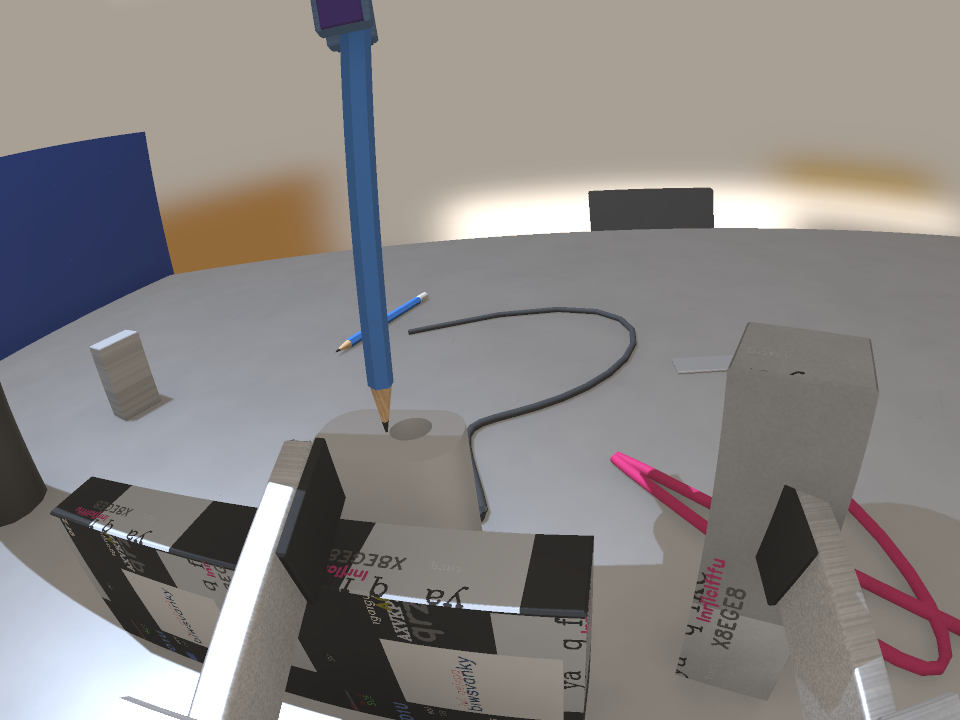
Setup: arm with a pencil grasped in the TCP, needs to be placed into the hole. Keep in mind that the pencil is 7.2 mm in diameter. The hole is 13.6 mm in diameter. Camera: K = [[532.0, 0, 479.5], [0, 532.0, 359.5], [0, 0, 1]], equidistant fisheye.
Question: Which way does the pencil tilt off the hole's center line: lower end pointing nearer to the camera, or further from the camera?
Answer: Further
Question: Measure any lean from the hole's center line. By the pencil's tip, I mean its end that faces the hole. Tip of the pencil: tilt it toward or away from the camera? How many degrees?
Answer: Toward, 3°
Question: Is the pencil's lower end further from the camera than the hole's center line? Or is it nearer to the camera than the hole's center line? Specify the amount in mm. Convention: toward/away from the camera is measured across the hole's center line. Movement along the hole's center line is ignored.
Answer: 12.0 mm nearer
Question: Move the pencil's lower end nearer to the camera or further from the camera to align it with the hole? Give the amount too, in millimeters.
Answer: 12.0 mm further
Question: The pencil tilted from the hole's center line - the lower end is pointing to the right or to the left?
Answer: Left
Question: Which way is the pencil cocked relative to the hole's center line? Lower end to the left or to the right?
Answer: Left
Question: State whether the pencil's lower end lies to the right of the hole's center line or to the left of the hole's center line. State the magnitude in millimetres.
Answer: 7.2 mm left
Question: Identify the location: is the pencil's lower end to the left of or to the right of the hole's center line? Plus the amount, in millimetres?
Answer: 7.2 mm left
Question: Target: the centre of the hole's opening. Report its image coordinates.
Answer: (410, 428)
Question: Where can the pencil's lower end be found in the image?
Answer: (386, 431)
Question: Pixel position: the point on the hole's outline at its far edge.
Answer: (408, 418)
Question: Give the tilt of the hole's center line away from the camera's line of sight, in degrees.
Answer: 61
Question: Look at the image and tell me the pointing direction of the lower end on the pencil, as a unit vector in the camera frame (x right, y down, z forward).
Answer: [0.02, 0.90, 0.43]
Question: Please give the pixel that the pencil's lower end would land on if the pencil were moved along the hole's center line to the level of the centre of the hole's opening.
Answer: (391, 453)
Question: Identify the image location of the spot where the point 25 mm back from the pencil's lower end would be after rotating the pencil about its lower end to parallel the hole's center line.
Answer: (368, 350)
